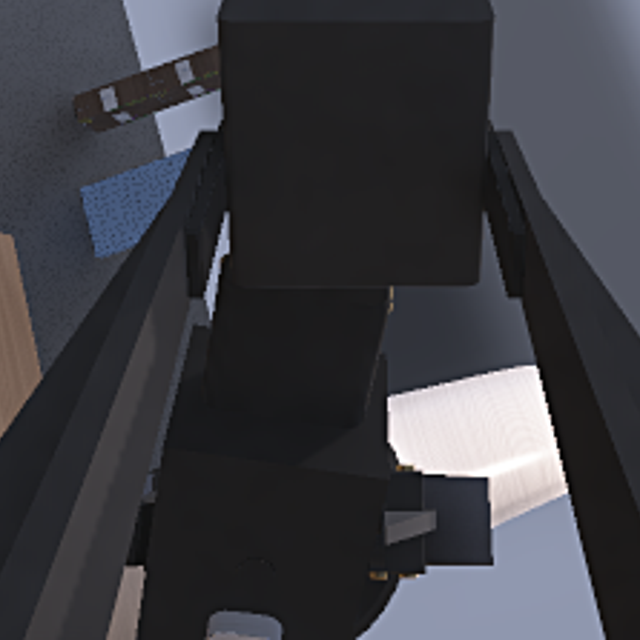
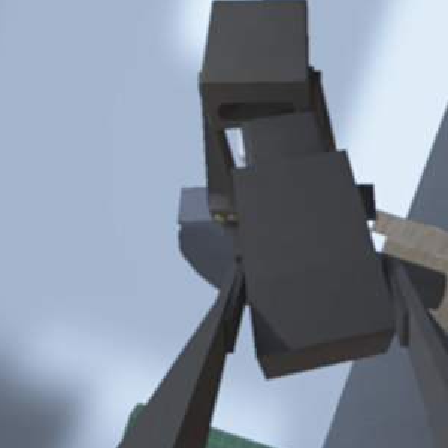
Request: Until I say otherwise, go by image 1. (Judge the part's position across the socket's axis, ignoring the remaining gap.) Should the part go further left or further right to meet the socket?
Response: right
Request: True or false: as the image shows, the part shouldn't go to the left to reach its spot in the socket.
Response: True
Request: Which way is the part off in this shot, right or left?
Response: It's off to the left.
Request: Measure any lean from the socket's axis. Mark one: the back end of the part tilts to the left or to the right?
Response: left
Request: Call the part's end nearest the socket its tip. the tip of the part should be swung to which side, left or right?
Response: left
